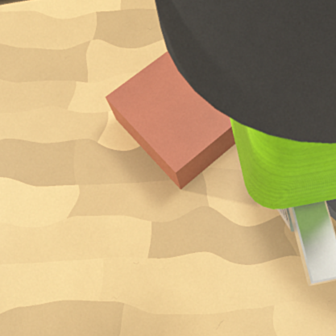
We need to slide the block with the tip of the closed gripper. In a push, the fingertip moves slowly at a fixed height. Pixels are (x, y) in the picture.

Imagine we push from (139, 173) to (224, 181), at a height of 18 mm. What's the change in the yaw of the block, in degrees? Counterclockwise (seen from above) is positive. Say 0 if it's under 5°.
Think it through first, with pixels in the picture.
In the picture, it goes mostly right.
The center of mass is at (178, 116).
The push's line passes below the center of mass.
Pushing right, below the center of mass, turns it counterclockwise.
Answer: 29
